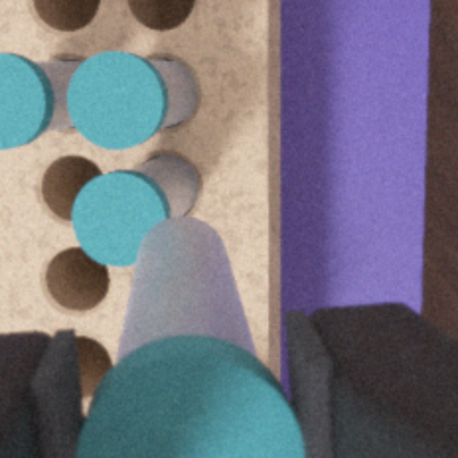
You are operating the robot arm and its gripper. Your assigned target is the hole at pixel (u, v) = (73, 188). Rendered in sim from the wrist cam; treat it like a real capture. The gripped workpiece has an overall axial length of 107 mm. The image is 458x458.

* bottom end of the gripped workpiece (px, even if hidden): (182, 260)
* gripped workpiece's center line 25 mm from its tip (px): (183, 286)
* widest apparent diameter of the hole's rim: 68 px
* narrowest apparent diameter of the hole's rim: 65 px
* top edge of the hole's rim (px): (71, 154)
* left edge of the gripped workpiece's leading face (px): (141, 260)
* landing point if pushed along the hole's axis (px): (232, 200)
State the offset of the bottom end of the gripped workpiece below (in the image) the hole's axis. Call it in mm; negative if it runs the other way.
2.5
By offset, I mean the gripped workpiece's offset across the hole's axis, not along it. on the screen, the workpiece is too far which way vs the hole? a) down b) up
a
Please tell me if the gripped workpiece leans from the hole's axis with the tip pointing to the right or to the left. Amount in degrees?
7.7 degrees left
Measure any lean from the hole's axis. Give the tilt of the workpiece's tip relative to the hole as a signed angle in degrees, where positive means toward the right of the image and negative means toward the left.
-7.7°
